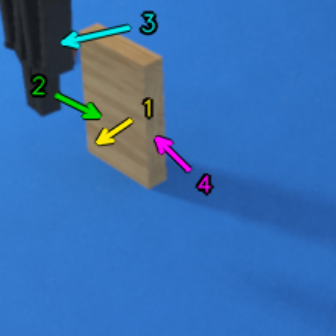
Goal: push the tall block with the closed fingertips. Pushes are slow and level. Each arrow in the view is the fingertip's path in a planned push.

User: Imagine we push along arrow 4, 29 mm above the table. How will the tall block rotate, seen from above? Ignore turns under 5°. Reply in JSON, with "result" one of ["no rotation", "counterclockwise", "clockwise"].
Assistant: {"result": "counterclockwise"}
